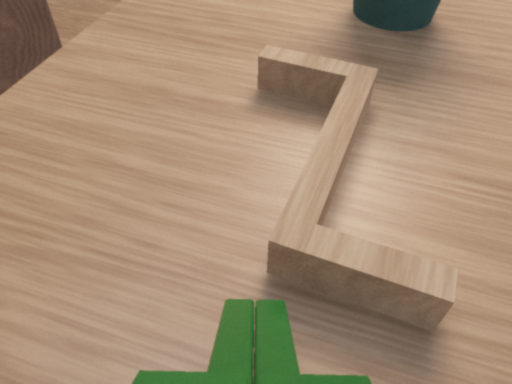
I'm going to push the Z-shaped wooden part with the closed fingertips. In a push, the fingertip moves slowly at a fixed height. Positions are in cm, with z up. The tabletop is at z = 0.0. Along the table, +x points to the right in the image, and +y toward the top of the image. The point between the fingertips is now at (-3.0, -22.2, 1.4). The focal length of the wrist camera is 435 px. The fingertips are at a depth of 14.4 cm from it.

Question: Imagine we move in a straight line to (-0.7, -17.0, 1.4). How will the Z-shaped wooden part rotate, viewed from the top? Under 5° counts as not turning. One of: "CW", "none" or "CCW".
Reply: none

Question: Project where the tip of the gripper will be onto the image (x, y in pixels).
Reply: (308, 211)

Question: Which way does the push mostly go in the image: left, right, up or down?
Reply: up

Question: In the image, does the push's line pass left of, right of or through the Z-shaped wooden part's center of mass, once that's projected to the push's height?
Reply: Through it
